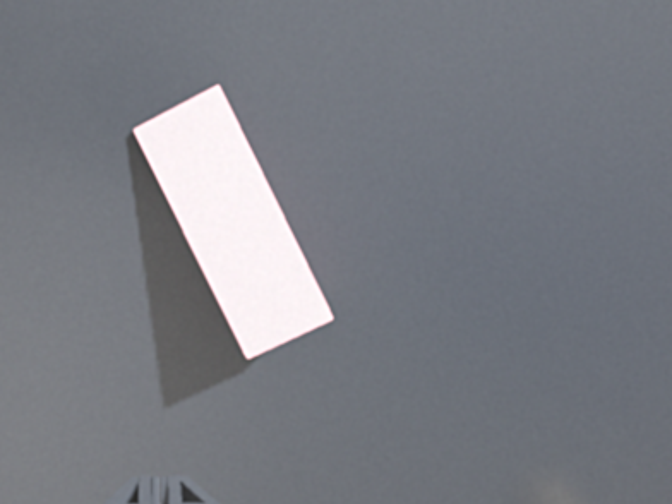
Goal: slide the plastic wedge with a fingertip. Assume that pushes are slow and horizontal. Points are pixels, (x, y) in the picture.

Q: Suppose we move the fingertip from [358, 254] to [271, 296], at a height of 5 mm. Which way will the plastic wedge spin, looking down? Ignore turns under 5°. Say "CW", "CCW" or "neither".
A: CW

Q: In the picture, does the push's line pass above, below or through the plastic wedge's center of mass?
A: Below it

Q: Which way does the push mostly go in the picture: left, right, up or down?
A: left
